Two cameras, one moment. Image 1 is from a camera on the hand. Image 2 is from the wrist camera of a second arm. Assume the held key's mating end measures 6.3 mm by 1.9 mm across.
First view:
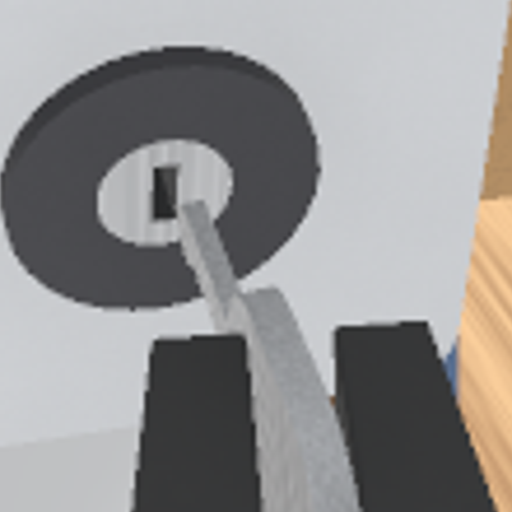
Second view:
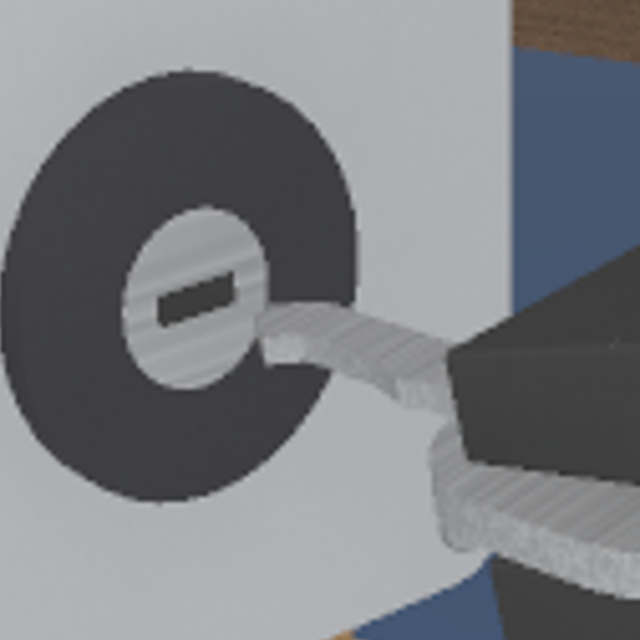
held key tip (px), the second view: (265, 323)
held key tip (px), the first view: (187, 212)
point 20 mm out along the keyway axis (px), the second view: (376, 385)
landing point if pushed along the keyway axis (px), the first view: (174, 173)

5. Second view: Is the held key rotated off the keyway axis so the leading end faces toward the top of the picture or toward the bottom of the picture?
down

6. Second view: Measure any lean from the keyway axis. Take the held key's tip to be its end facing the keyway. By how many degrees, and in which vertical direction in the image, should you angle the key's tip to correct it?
5° up
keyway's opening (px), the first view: (164, 193)
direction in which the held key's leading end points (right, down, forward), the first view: [-0.22, -0.40, 0.89]

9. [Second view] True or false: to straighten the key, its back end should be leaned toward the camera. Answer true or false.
true

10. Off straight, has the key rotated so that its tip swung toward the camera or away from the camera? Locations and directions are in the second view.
Toward the camera
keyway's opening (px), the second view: (196, 300)
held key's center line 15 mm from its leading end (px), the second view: (426, 377)
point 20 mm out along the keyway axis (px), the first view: (218, 362)

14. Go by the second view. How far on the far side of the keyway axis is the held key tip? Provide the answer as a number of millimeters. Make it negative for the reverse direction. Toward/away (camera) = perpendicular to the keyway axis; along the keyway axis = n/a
2.3
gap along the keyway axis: 5.0 mm
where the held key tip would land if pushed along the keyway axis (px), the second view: (223, 303)

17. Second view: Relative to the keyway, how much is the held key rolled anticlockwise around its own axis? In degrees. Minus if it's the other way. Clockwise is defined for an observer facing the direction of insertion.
5
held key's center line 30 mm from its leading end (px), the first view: (280, 449)

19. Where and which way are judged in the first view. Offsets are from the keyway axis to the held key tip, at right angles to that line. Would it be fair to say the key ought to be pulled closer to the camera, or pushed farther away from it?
pushed
